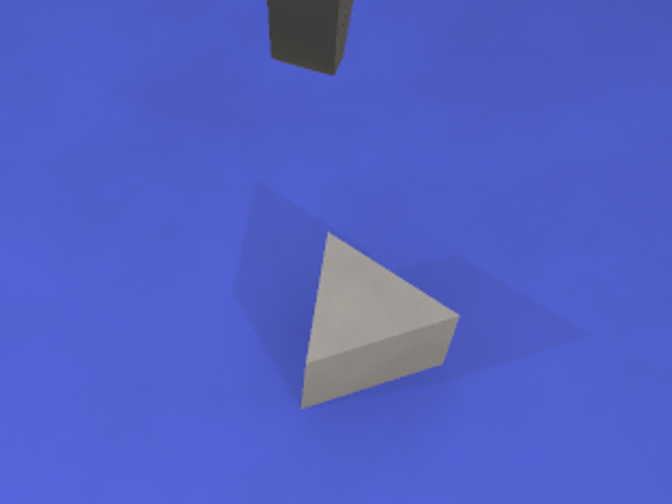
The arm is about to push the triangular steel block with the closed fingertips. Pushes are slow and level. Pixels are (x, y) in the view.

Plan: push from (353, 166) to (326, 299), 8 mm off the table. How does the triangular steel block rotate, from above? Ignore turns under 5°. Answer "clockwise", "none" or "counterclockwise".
counterclockwise
